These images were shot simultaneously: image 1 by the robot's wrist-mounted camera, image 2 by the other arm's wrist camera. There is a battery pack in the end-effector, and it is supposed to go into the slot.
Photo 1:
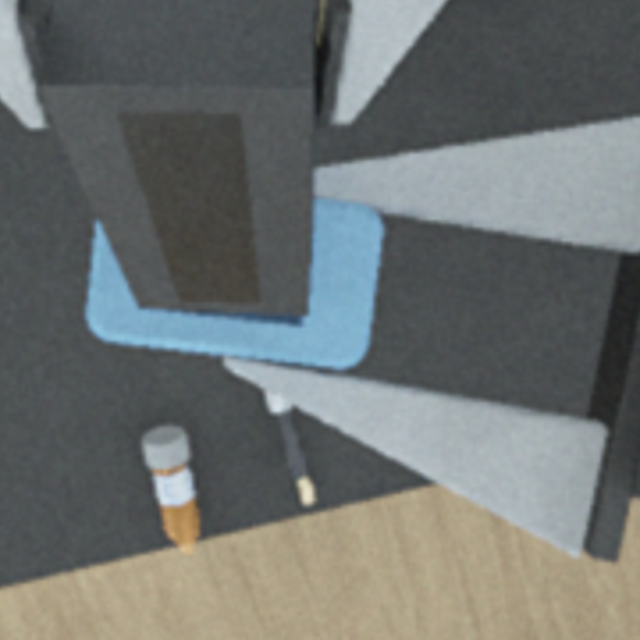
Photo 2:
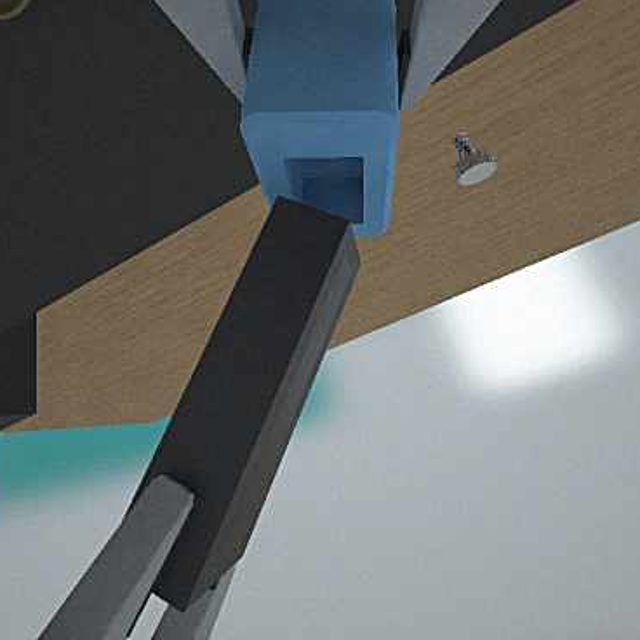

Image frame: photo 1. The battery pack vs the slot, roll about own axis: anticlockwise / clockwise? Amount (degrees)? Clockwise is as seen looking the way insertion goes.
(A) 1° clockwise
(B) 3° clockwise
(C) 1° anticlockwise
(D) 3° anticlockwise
D

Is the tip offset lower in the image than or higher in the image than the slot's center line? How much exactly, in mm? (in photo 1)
0.4 mm higher

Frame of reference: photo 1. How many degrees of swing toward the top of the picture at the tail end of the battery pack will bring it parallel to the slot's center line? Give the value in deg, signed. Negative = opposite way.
-22

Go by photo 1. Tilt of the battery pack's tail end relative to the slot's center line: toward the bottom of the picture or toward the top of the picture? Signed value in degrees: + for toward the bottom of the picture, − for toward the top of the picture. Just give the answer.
-22

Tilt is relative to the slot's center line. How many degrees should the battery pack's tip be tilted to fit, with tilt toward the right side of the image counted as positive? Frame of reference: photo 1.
-4°

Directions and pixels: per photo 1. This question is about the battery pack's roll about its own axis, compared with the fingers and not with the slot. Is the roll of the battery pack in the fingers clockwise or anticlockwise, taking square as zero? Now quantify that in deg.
5° clockwise
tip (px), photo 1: [225, 270]
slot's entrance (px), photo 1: [225, 273]
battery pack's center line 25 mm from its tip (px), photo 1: [214, 211]
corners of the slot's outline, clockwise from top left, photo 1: [148, 219], [314, 237], [303, 327], [138, 308]
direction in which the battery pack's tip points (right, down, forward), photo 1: [0.12, 0.31, 0.94]
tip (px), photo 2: [324, 232]
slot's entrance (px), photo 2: [327, 194]
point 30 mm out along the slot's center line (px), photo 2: [322, 311]
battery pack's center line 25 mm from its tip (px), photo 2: [281, 329]
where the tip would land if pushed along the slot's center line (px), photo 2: [326, 194]
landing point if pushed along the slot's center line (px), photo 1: [225, 271]
